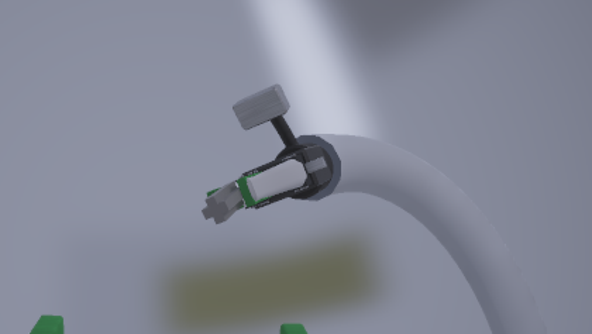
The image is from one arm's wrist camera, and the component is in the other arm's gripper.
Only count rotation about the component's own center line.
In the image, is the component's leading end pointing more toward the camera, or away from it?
toward
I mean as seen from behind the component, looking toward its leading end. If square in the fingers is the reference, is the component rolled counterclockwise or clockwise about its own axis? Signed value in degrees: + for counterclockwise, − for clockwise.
0
